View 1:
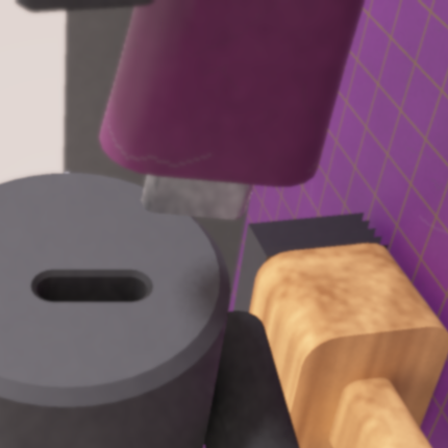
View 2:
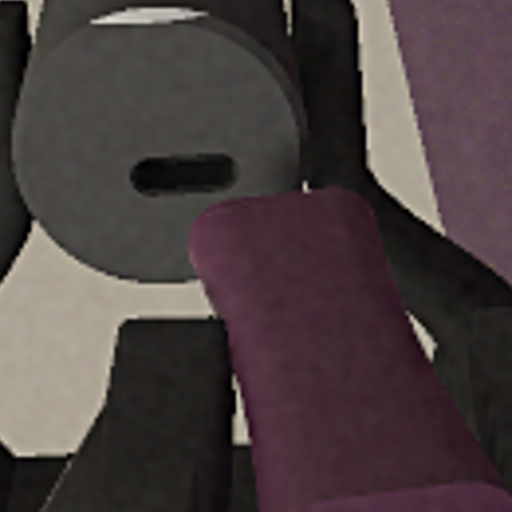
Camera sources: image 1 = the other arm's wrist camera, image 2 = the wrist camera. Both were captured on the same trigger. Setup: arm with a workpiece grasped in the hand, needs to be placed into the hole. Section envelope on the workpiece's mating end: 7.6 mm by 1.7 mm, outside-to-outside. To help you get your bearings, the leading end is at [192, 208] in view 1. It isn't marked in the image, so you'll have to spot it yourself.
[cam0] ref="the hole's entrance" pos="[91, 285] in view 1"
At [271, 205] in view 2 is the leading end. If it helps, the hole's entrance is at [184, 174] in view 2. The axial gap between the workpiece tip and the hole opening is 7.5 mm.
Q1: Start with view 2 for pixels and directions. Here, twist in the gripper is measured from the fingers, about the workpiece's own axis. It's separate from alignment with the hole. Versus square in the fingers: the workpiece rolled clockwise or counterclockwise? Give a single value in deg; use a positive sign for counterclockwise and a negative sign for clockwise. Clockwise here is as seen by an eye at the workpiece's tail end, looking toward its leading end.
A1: 0
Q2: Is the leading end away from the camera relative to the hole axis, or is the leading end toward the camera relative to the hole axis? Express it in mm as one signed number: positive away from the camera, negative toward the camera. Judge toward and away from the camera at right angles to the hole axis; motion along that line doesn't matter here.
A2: -0.5
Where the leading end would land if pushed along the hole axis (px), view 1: [183, 282]
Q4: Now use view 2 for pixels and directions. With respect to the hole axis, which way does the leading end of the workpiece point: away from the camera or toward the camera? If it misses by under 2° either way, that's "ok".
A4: ok
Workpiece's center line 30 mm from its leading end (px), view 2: [349, 419]
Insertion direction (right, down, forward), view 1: [0.00, 0.73, 0.68]
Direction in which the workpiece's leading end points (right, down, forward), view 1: [-0.11, 0.73, 0.67]
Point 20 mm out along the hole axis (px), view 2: [185, 295]
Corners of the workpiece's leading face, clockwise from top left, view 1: [140, 196], [241, 205], [244, 221], [142, 212]
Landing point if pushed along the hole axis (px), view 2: [266, 165]
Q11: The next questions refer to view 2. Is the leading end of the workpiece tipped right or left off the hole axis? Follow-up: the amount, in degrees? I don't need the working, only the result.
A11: Left, 6°
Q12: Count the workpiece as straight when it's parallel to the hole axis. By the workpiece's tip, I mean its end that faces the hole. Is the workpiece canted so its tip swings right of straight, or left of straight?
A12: Left
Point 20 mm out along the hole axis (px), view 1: [98, 59]
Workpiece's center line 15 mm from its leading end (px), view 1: [243, 21]
